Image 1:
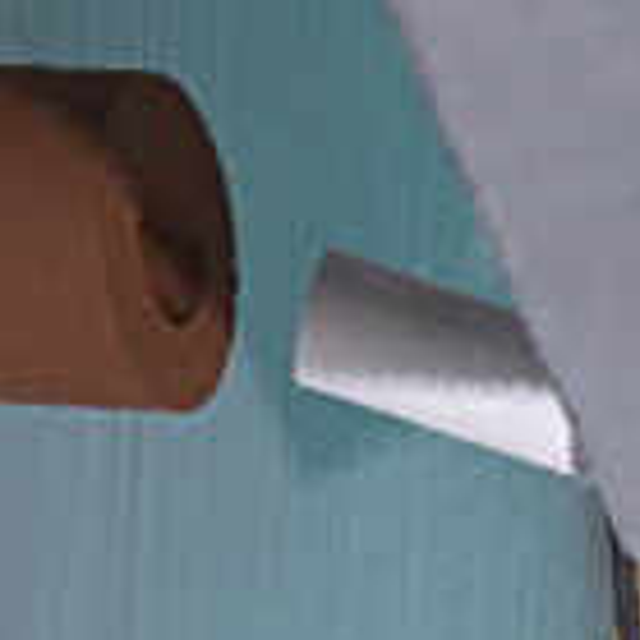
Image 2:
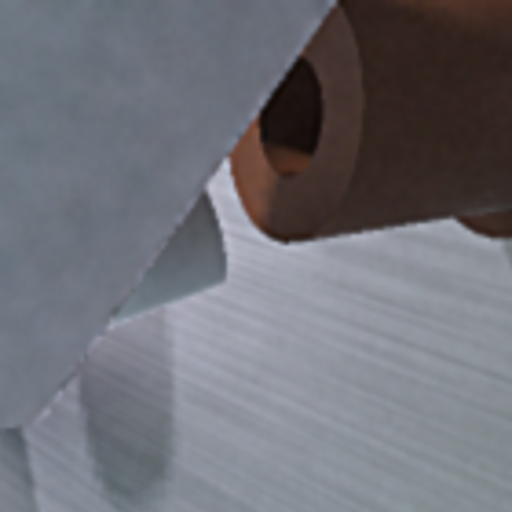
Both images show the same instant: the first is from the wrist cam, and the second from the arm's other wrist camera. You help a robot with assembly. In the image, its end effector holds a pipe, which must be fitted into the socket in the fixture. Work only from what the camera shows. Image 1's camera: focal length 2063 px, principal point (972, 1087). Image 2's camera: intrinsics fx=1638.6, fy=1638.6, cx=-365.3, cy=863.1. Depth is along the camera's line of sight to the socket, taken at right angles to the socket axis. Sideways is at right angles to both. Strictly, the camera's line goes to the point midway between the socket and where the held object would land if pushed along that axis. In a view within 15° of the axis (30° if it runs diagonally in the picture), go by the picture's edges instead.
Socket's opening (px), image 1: (173, 247)
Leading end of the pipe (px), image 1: (314, 314)
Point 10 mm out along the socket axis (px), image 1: (365, 256)
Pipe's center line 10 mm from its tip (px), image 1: (496, 377)
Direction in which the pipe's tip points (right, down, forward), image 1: [-0.94, -0.26, -0.23]
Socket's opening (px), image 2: (289, 116)
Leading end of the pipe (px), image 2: (208, 232)
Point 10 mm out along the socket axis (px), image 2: (151, 137)
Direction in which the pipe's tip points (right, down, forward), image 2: [0.93, -0.31, -0.19]
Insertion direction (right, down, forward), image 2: [0.97, -0.20, 0.14]
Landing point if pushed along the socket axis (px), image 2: (271, 222)
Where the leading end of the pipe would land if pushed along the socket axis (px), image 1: (228, 310)
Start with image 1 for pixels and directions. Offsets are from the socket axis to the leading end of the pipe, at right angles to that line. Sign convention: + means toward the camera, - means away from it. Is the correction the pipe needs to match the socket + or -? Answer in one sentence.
The correction is +.
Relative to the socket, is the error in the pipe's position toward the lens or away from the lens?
Away from the lens
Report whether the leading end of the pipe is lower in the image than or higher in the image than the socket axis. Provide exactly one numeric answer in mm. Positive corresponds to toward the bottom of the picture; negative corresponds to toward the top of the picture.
3.0
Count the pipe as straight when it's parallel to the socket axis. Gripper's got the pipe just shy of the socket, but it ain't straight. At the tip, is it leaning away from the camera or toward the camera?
Toward
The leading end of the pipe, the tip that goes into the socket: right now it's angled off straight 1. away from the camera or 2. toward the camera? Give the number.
2
